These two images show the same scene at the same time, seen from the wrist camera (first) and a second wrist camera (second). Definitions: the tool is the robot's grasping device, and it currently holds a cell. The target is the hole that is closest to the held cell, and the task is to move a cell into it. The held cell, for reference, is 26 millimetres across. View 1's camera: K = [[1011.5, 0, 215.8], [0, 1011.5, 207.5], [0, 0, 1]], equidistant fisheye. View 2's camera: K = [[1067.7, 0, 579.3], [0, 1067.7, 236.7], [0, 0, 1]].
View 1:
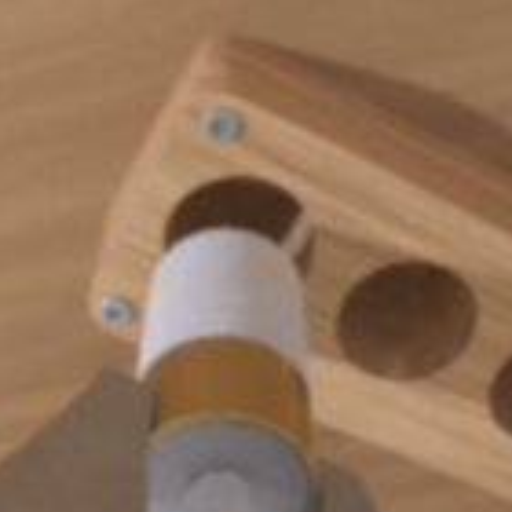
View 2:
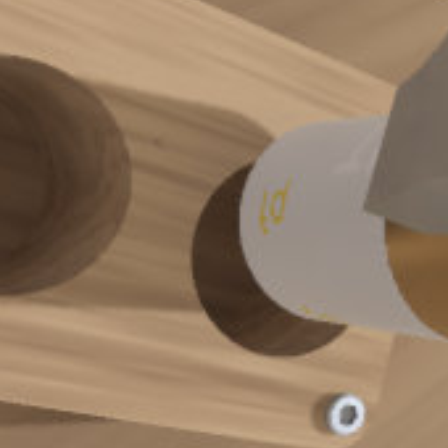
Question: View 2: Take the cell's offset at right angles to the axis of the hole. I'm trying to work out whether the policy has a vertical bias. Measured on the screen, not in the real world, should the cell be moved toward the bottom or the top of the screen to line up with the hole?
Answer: Bottom
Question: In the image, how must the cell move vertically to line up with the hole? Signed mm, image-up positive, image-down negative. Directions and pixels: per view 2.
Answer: -5.0 mm
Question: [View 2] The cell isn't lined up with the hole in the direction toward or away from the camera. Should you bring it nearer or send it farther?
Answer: Nearer
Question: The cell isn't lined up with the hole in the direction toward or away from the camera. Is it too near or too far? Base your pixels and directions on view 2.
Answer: Too far
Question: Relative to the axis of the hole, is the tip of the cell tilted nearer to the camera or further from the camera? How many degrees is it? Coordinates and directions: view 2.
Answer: Nearer, 1°
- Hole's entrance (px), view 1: [238, 245]
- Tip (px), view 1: [226, 294]
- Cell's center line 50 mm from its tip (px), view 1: [219, 491]
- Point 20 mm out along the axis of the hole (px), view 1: [239, 305]
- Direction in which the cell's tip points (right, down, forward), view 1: [0.03, -0.45, 0.89]
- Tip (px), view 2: [331, 221]
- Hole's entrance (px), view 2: [289, 256]
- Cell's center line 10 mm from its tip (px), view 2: [374, 222]
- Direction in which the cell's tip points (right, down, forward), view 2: [-0.69, -0.03, 0.72]
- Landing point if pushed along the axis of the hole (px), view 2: [297, 220]
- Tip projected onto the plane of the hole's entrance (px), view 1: [227, 267]
